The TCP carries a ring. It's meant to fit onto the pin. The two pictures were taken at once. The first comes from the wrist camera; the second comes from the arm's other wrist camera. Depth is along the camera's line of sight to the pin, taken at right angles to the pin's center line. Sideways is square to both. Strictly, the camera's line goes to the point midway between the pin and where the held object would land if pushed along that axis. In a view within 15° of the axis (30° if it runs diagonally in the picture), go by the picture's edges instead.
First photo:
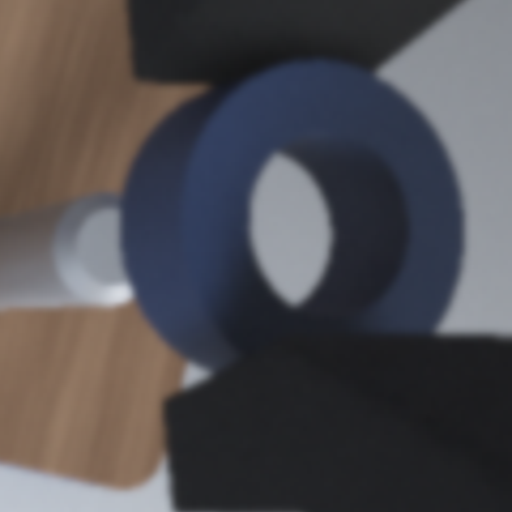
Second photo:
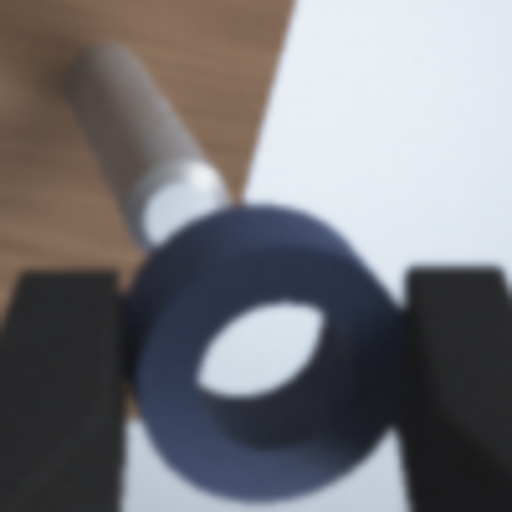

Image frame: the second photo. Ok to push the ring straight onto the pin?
Yes. It's lined up and straight, so push it straight on.
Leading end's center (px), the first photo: (257, 232)
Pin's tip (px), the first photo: (113, 247)
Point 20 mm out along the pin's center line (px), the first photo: (192, 237)
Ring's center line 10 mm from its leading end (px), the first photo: (317, 225)
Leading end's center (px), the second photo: (247, 327)
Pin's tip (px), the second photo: (181, 217)
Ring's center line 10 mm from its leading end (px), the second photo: (272, 369)
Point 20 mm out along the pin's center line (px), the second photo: (217, 280)
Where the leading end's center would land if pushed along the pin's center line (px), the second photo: (183, 215)
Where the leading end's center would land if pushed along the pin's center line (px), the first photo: (115, 249)
